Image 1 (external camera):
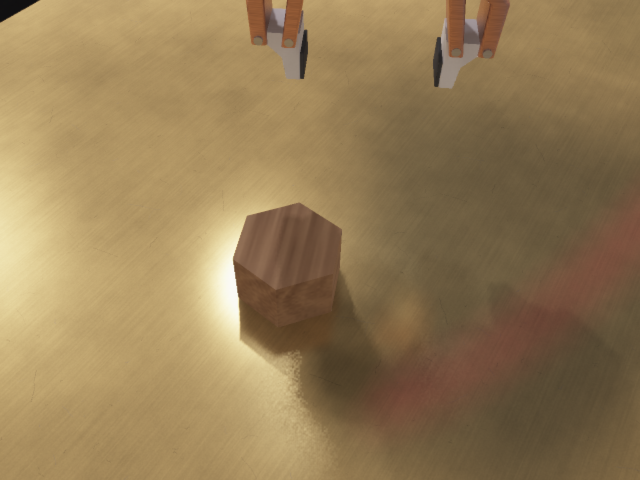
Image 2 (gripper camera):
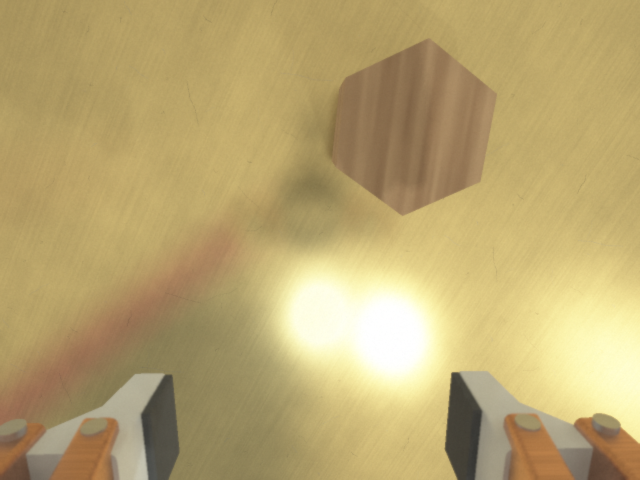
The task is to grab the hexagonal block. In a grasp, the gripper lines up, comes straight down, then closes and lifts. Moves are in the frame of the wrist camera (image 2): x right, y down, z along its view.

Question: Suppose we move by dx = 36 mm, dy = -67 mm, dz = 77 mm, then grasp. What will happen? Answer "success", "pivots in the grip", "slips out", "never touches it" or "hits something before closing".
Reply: success

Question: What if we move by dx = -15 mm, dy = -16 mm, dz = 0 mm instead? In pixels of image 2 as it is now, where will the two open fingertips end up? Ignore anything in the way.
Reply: (114, 349) and (385, 347)

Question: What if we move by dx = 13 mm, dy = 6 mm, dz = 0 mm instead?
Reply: (228, 437) and (497, 434)

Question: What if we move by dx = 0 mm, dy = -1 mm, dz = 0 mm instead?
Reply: (176, 408) and (447, 405)
